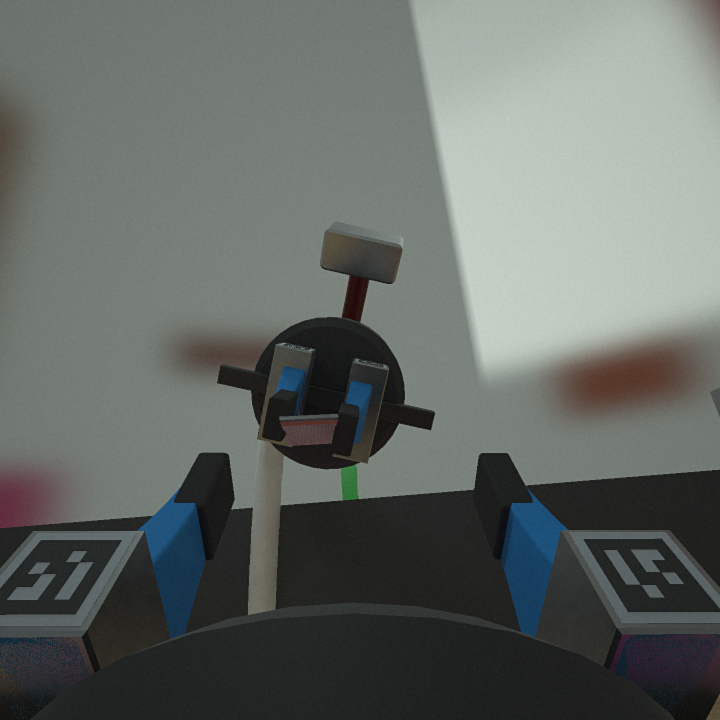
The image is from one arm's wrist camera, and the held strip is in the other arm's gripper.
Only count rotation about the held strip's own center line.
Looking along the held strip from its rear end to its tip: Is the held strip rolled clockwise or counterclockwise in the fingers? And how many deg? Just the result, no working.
clockwise, 16 deg
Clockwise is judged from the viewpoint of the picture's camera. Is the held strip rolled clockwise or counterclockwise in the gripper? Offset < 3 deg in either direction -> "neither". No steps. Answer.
counterclockwise
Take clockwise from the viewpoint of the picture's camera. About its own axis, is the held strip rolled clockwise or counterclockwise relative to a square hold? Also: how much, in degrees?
counterclockwise, 16 deg
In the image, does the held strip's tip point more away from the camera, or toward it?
toward
